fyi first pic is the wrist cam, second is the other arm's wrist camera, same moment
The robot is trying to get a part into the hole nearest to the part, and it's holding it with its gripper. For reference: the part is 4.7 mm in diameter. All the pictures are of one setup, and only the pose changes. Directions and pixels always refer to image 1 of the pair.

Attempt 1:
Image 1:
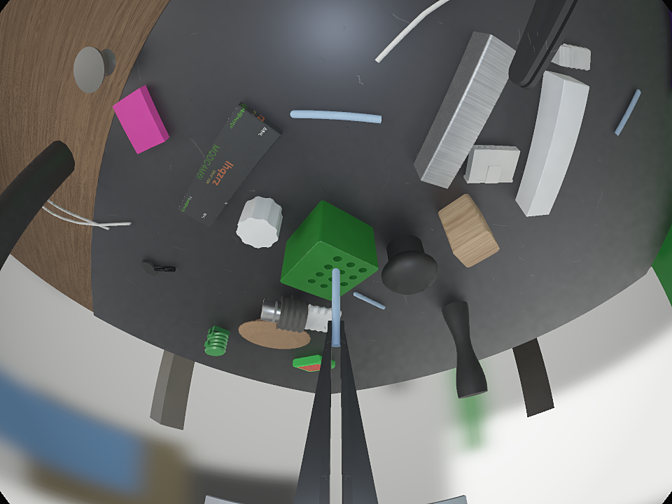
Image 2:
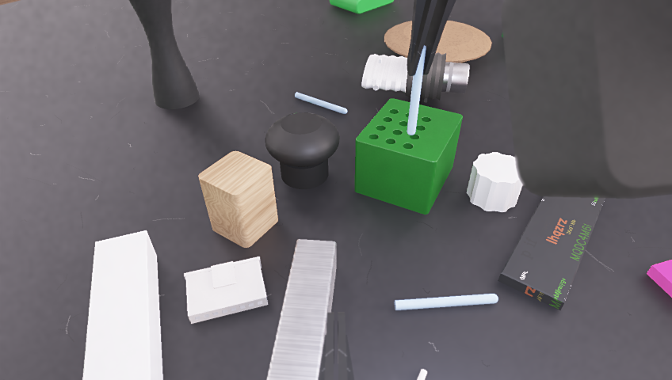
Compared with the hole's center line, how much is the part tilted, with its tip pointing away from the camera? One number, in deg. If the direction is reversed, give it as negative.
0
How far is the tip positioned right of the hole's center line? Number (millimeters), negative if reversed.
-1.1
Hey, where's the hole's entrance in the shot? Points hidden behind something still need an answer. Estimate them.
x=337, y=259
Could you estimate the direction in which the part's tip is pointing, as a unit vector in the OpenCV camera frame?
[0.00, -0.76, 0.65]

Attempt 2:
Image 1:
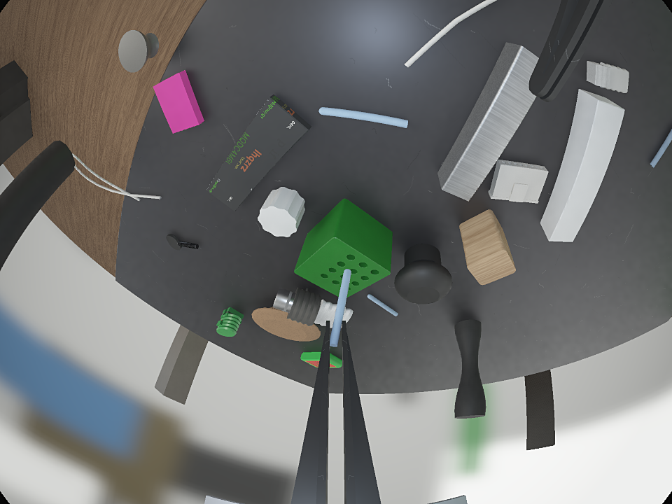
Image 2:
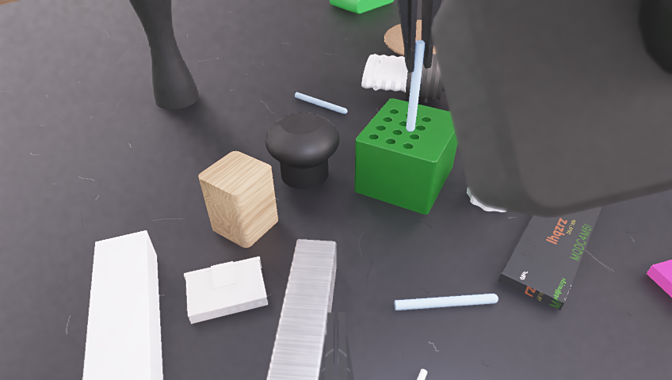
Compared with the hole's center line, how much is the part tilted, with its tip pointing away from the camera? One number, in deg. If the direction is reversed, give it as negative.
0
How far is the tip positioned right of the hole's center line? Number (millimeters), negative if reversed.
-0.2
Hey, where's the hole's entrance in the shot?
x=350, y=257
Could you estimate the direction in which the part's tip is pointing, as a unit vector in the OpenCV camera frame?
[0.18, -0.75, 0.64]
